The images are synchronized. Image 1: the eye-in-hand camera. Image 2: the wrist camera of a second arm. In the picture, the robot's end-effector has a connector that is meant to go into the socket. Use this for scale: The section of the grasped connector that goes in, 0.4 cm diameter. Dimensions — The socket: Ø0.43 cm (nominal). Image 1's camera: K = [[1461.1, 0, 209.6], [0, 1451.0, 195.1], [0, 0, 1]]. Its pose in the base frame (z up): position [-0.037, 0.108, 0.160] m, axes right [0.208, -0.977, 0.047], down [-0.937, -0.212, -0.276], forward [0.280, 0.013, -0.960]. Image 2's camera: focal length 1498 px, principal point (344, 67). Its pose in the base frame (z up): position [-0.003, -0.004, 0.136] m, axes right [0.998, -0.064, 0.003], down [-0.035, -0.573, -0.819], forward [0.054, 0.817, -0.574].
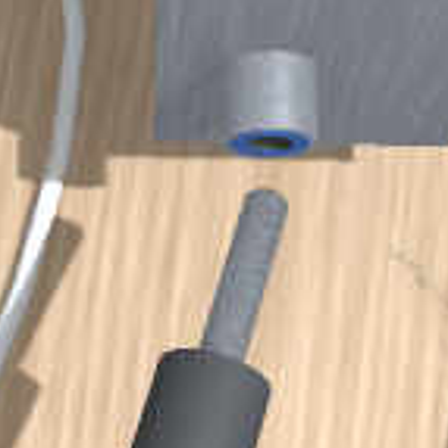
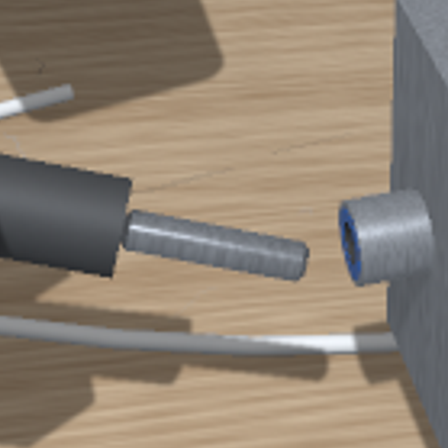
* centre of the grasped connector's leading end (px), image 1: (268, 196)
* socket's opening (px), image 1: (269, 143)
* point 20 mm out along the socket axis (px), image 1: (271, 367)
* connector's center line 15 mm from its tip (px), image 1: (224, 344)
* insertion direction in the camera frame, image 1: [0.00, -0.96, 0.28]
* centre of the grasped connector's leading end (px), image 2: (305, 262)
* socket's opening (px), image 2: (350, 243)
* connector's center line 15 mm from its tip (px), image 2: (153, 234)
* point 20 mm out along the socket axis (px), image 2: (146, 281)
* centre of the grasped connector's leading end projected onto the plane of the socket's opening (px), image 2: (350, 254)
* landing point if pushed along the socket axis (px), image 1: (268, 148)
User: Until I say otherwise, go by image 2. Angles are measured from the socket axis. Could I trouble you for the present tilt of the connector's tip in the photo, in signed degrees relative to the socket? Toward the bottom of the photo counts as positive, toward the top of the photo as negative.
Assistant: +21°
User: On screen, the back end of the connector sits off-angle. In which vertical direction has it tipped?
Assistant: Up
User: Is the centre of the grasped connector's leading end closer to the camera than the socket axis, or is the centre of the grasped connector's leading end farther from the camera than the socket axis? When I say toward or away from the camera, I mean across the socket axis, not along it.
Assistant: farther
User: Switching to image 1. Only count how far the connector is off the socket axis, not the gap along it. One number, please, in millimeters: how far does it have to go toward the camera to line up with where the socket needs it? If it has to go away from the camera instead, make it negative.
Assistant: +1 mm
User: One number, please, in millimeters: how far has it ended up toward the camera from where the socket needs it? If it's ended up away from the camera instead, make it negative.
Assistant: -1 mm
